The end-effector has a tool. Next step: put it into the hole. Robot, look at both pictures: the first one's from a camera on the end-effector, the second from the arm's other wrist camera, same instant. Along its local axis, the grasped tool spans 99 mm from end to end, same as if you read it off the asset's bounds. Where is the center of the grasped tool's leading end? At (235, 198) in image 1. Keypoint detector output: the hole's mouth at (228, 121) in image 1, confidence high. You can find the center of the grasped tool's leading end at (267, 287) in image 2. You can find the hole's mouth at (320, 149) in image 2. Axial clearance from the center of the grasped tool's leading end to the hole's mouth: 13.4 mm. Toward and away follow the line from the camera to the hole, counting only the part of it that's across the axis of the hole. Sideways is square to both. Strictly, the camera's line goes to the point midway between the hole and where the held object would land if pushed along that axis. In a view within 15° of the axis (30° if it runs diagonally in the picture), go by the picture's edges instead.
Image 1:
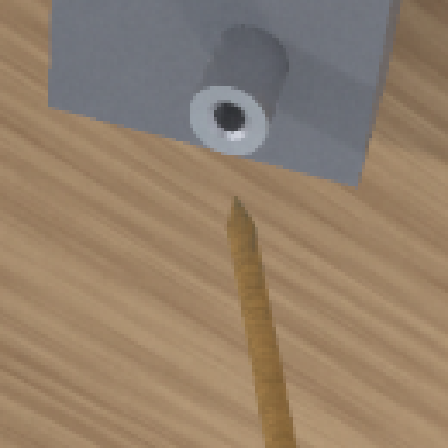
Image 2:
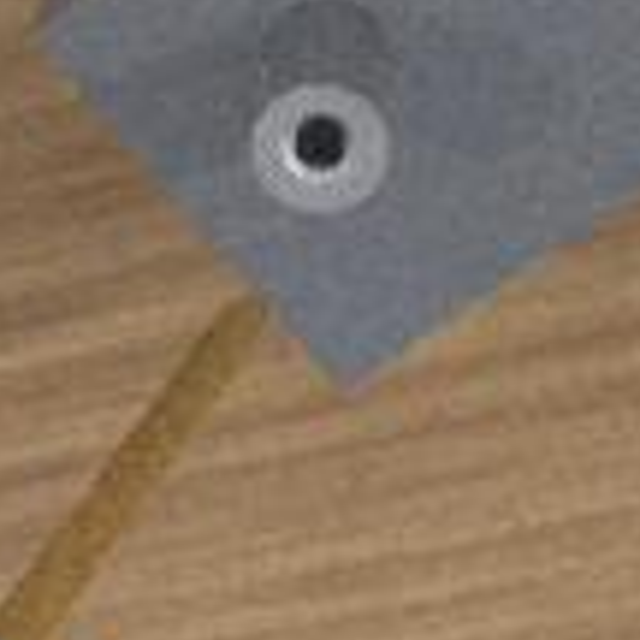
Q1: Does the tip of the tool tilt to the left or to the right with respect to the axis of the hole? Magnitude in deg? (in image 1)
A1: Left, 19°
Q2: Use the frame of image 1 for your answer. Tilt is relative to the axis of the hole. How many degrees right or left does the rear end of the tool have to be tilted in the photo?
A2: 19° left.
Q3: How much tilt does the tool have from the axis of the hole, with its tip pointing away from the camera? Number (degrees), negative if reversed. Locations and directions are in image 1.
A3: -4
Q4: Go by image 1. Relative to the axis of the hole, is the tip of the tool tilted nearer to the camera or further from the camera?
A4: Nearer
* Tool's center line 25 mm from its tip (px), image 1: (271, 391)
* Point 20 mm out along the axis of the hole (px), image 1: (187, 228)
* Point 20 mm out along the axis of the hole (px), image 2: (306, 308)
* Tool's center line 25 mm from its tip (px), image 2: (79, 546)
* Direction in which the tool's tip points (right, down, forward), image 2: [0.37, -0.60, 0.70]
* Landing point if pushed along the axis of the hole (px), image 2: (278, 183)
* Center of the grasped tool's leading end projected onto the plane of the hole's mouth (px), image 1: (260, 128)
